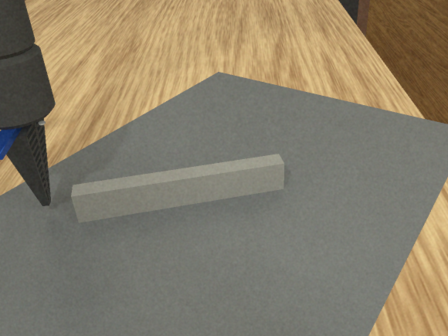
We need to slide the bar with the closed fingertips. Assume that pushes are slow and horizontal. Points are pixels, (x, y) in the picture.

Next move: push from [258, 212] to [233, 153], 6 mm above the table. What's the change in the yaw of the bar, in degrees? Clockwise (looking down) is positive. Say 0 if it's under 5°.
-37
